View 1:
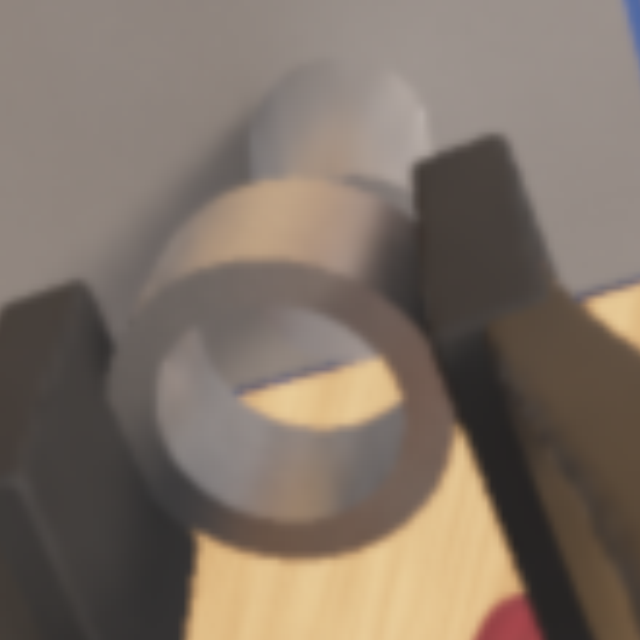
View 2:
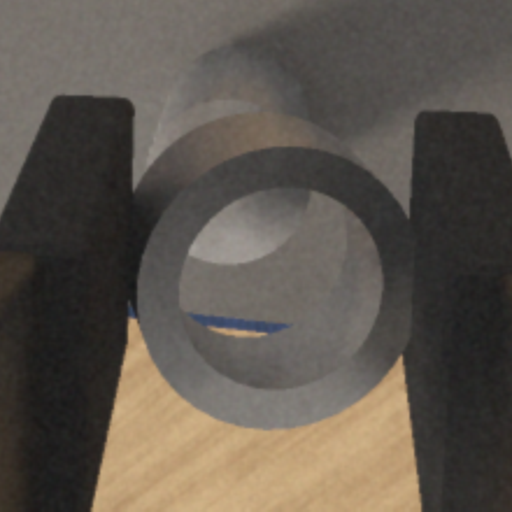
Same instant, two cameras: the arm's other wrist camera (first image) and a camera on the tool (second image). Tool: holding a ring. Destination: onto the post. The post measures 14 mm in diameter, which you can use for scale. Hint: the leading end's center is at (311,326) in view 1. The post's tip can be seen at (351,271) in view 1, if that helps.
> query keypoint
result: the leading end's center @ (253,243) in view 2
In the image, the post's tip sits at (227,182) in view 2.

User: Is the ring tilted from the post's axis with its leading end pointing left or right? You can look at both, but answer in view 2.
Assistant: left

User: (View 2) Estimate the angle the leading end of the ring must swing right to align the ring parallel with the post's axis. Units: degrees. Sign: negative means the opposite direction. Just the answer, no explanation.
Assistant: 12

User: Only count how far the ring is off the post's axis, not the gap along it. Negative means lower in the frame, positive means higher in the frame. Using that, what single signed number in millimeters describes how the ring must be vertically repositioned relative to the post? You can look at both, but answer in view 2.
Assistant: +2.1 mm

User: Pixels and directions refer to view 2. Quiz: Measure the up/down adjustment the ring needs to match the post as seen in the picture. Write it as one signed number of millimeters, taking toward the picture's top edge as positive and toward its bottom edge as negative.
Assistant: +2.1 mm

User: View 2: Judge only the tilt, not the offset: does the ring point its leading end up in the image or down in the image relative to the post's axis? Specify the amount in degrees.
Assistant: up, 1°

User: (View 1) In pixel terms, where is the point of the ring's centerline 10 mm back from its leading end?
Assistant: (282,405)

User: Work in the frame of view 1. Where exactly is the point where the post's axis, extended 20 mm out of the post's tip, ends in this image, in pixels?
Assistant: (364,404)

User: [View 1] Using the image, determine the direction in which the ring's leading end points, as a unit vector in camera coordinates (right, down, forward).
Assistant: [0.17, -0.32, 0.93]

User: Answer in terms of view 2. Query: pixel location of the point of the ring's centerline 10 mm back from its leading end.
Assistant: (278,283)

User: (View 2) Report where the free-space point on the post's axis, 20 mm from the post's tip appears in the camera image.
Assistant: (218,250)

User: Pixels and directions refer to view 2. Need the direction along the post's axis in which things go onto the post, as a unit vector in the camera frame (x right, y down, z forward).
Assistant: [0.01, -0.09, 1.00]

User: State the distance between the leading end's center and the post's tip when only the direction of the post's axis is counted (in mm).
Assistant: 10.9 mm

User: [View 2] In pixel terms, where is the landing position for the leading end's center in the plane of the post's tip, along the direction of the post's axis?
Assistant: (256,206)

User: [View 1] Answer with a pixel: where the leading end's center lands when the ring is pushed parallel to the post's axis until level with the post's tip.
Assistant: (308,257)

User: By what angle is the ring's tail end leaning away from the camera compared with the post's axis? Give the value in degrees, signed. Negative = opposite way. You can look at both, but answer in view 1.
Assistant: 3
